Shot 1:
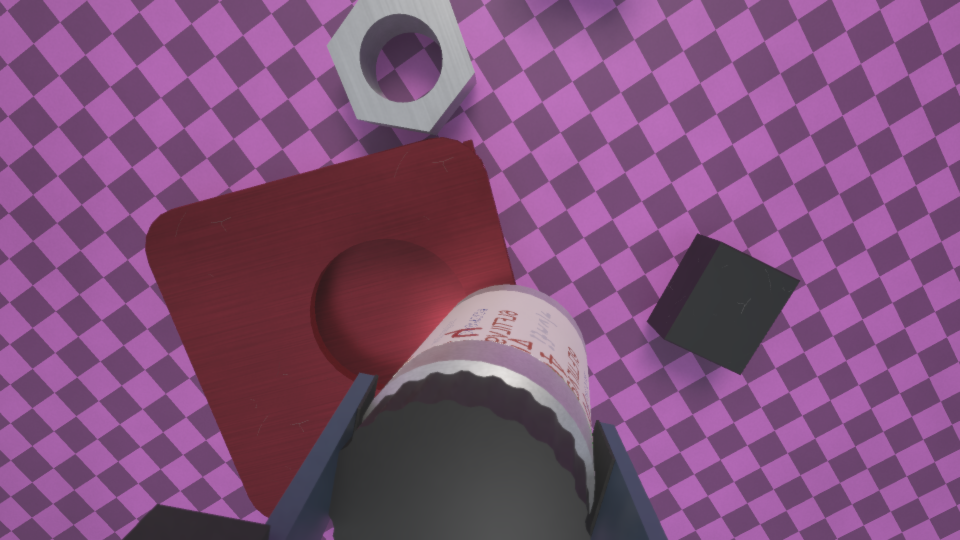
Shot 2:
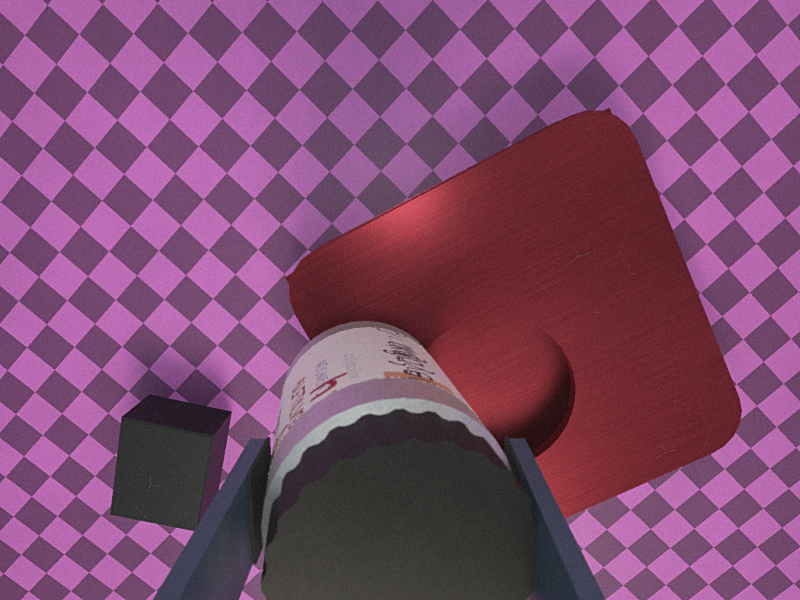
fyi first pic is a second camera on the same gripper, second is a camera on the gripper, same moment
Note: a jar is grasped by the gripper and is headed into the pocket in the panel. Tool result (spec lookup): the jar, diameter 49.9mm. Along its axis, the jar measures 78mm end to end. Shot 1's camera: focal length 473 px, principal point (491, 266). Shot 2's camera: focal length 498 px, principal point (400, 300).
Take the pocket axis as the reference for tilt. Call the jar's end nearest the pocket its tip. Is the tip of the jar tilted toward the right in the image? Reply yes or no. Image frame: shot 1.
yes

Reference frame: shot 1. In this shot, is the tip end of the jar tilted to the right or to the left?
It's tilted to the right.

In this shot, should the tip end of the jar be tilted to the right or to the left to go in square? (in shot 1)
It should be tilted to the left.

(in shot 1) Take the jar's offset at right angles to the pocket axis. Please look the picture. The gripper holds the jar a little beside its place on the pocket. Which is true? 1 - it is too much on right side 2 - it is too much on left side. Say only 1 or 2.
1

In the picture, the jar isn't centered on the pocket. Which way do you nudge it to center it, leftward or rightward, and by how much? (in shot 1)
Leftward, 42.6 mm

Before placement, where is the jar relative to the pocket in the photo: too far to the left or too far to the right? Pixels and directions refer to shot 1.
It's too far to the right.

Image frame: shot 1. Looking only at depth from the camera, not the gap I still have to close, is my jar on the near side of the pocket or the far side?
It's on the far side.
